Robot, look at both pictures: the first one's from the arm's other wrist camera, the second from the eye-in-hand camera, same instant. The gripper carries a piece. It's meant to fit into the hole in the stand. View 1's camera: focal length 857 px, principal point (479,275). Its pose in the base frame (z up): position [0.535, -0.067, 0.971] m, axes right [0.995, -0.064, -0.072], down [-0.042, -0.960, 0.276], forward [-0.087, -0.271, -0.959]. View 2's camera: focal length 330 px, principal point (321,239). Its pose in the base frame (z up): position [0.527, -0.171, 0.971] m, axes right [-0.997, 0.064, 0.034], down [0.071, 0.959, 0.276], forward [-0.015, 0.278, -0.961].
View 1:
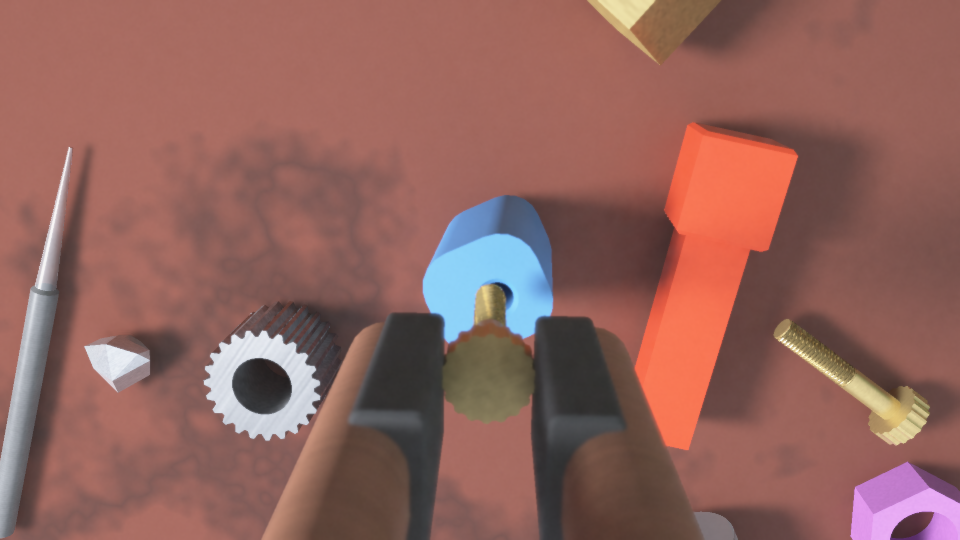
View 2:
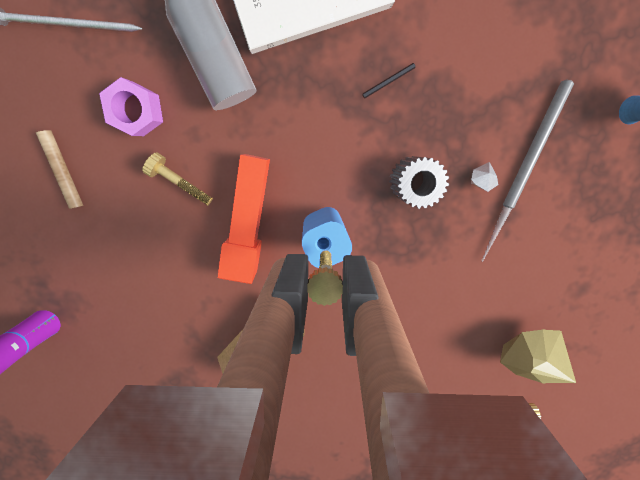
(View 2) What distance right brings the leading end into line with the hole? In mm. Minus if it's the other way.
0
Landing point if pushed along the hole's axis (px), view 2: (325,249)
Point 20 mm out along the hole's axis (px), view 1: (491,332)
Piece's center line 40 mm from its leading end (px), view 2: (325,288)
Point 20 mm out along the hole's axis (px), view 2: (324,256)
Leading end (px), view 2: (325,255)
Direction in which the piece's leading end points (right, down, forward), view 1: [0.02, -0.28, 0.96]
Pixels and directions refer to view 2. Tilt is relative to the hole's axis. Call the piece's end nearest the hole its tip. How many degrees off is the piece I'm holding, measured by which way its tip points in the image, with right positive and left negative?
3°
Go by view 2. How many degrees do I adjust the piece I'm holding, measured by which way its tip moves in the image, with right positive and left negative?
-3°
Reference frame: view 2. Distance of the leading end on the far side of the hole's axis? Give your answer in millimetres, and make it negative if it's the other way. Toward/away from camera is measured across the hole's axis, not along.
3
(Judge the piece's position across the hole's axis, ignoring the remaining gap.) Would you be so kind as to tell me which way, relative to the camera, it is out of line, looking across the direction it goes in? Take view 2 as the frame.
Away from the camera
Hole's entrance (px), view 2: (323,244)
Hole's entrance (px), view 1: (497,299)
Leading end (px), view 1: (490,297)
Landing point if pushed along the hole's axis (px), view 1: (493,284)
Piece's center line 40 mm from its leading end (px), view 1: (488,379)
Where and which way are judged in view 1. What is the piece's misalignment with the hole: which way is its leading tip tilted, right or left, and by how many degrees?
Left, 3 degrees
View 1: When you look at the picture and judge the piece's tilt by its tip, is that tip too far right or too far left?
The tip is too far left.
